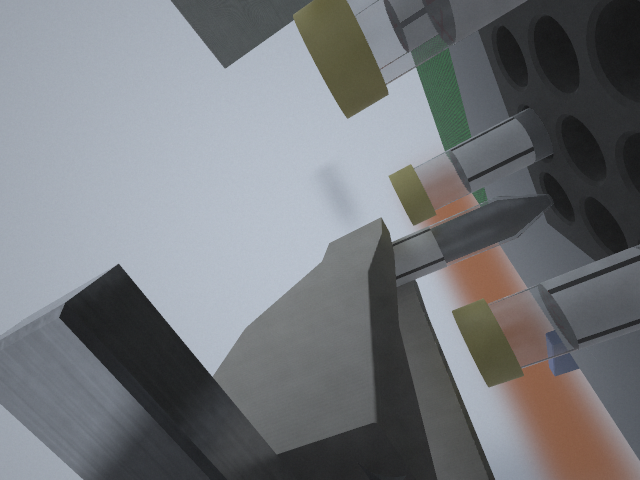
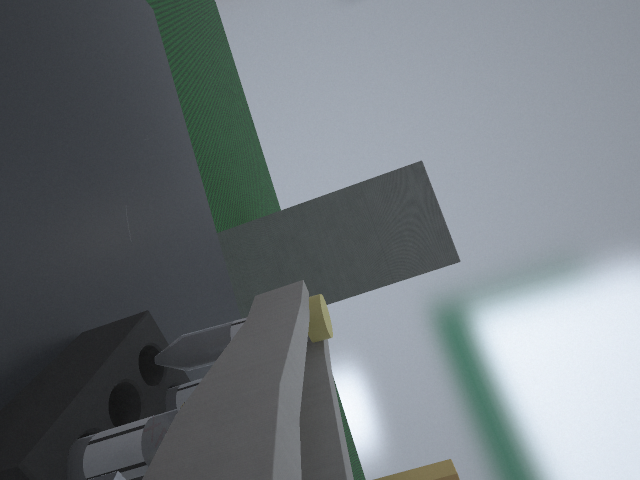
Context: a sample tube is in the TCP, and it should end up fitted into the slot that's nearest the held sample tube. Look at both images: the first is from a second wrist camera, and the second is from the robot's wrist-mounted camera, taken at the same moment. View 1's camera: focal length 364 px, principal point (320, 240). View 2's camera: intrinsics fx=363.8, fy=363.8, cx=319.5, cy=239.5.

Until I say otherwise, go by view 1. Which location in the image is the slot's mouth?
(556, 198)

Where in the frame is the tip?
(550, 199)

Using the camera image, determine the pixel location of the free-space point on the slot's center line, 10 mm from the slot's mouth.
(525, 212)

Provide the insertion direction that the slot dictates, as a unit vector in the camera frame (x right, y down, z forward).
[0.86, -0.43, -0.27]

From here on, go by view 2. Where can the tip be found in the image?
(157, 360)

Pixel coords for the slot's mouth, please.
(153, 364)

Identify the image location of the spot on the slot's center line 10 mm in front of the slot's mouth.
(173, 358)

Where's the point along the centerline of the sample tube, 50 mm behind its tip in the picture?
(261, 332)

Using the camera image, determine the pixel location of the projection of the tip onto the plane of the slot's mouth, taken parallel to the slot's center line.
(154, 360)

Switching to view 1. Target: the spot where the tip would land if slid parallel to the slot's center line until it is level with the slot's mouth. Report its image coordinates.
(553, 197)

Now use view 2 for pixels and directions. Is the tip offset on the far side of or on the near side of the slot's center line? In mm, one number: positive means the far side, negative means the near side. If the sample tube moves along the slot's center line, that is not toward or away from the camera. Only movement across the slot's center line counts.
1.5

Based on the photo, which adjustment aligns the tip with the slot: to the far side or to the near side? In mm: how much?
near side, 1.5 mm

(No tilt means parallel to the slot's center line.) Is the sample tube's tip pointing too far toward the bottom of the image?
No

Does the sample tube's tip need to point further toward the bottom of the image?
Yes
